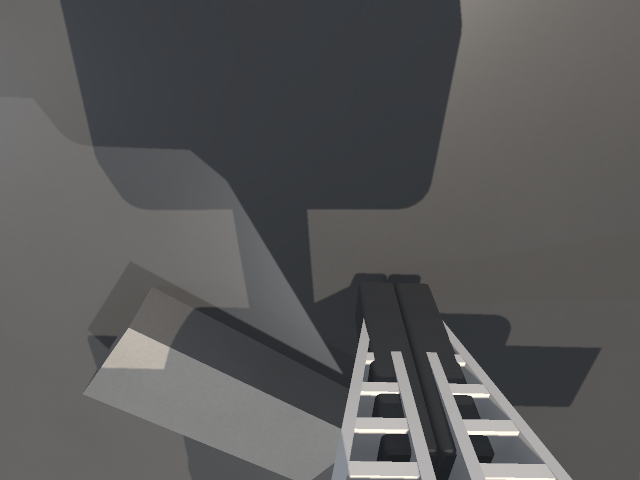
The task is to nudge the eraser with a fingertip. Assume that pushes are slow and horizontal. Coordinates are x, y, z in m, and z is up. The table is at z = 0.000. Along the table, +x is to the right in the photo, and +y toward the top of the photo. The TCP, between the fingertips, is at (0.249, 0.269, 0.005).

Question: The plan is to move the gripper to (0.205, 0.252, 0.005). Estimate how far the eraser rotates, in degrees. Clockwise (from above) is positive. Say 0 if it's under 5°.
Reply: -30

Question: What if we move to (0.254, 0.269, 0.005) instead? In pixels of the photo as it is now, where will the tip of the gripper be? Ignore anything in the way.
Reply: (414, 301)

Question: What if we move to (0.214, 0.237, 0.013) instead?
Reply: (235, 433)
